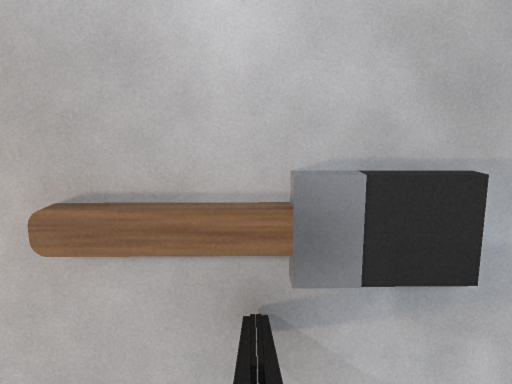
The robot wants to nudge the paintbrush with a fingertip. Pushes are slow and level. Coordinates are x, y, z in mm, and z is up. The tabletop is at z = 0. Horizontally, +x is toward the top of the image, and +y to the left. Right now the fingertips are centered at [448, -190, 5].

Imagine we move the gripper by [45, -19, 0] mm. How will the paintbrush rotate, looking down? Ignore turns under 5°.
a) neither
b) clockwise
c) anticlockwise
a
